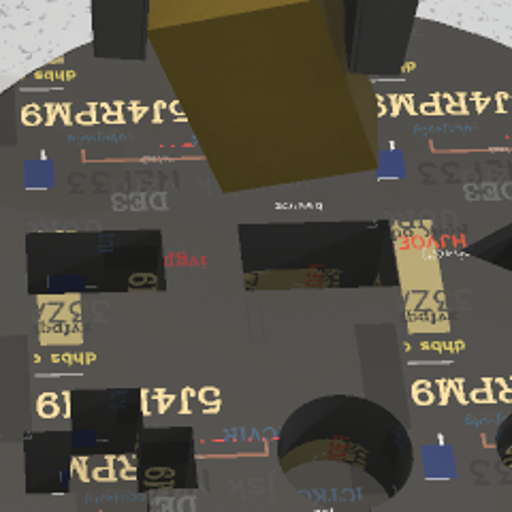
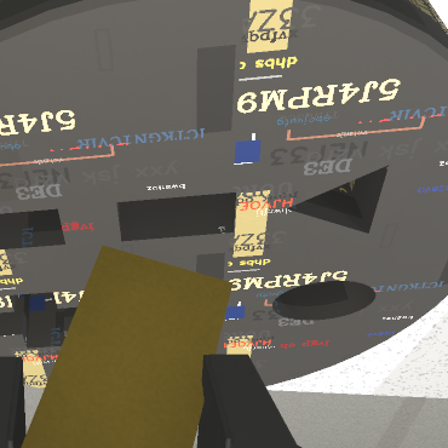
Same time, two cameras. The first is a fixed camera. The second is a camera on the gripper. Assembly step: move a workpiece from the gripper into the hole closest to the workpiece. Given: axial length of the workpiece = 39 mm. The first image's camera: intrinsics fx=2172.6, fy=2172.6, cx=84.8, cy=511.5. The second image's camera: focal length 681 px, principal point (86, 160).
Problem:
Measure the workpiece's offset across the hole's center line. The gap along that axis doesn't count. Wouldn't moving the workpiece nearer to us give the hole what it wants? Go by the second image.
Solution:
No

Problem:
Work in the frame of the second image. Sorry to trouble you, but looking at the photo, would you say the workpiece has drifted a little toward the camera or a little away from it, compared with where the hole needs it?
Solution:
toward

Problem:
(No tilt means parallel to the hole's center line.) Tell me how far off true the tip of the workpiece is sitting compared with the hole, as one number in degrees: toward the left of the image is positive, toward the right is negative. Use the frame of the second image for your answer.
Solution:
-21°

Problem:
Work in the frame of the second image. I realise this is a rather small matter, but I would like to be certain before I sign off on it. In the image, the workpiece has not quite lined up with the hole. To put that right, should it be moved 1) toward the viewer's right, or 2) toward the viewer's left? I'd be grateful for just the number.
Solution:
1

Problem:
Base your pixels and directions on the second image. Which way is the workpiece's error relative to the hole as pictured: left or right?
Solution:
Left

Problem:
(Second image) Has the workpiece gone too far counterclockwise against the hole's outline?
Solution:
No

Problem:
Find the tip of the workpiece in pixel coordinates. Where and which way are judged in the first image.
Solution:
(299, 146)

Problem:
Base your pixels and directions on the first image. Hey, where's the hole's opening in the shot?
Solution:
(317, 255)

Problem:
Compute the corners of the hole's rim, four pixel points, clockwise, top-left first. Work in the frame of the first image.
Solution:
(237, 224), (388, 219), (399, 286), (245, 290)

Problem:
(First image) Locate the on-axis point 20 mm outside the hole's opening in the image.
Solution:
(333, 172)

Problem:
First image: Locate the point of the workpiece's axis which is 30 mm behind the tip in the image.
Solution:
(247, 19)

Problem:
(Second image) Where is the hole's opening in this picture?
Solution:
(176, 217)

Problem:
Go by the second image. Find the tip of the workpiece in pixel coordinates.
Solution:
(163, 282)

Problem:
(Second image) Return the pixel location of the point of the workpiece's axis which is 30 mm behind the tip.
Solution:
(112, 442)

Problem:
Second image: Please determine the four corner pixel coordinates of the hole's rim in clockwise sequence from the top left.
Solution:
(116, 202), (236, 192), (233, 232), (121, 241)

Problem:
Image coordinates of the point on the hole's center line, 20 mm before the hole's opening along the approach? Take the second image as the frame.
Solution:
(188, 300)

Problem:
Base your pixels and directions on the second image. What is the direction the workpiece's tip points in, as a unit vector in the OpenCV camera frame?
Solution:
[0.33, -0.72, 0.61]

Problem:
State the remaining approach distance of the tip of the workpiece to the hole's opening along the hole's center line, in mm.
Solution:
19.3 mm

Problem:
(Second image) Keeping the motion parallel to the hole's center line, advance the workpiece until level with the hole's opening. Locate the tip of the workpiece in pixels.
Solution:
(154, 201)

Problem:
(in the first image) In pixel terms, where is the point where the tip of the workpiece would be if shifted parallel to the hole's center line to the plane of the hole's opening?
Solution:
(286, 227)

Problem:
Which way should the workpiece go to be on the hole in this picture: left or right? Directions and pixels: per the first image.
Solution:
right

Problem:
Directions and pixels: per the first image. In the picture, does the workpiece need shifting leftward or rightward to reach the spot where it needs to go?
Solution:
It needs shifting rightward.
